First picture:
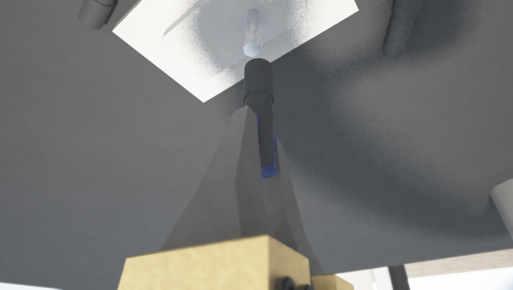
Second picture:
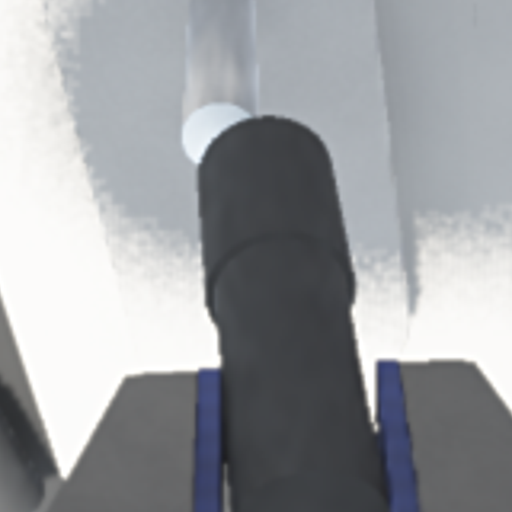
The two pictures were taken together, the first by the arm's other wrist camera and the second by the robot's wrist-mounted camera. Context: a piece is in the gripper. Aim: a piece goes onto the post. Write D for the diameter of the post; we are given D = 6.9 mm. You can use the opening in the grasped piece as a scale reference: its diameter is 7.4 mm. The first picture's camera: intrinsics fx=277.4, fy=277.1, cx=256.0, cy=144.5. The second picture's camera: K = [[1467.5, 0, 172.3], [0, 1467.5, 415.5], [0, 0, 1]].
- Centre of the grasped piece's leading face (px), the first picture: (258, 69)
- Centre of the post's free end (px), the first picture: (251, 49)
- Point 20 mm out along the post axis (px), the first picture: (249, 82)
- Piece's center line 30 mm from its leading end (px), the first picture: (258, 128)
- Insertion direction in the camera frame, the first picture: [0.02, -0.82, 0.58]
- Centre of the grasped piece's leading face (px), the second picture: (264, 174)
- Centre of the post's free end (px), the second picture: (220, 137)
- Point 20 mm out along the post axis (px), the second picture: (219, 264)
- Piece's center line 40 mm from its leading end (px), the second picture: (308, 502)
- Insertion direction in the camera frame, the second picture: [0.03, -0.65, 0.76]
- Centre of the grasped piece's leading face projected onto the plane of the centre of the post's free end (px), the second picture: (262, 122)
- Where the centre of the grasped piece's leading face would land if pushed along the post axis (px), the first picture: (258, 55)
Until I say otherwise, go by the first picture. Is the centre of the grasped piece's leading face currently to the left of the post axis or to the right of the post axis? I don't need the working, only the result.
Right
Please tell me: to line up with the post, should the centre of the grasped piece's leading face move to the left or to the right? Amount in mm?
Left, 3.1 mm
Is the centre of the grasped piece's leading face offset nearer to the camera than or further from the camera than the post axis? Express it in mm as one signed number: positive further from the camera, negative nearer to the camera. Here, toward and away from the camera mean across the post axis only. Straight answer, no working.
2.5
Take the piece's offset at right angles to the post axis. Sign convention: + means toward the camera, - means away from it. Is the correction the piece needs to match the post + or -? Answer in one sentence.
The correction is +.
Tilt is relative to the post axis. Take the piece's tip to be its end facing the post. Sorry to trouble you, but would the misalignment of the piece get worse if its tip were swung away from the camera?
No
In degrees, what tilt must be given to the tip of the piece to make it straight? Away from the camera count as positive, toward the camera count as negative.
+3°
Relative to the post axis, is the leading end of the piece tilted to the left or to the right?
Left
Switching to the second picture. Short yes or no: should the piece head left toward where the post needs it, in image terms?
Yes
